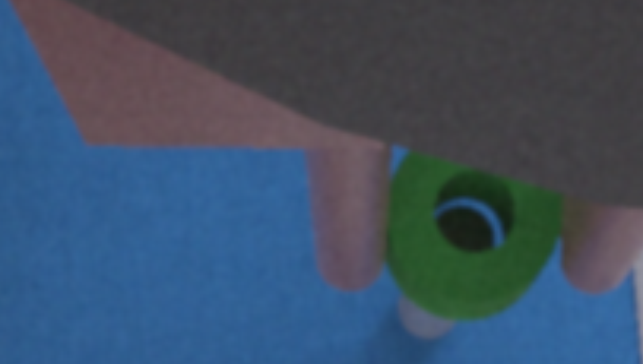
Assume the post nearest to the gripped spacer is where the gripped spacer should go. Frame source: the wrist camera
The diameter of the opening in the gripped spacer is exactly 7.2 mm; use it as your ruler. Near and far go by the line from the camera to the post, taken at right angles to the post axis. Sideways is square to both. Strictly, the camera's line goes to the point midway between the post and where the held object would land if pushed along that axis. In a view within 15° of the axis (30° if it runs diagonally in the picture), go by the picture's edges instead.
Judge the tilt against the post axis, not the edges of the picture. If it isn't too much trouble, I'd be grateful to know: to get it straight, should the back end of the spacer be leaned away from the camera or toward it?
Away
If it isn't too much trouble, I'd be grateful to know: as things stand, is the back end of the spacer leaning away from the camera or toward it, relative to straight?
Toward
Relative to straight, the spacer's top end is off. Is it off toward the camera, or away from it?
toward
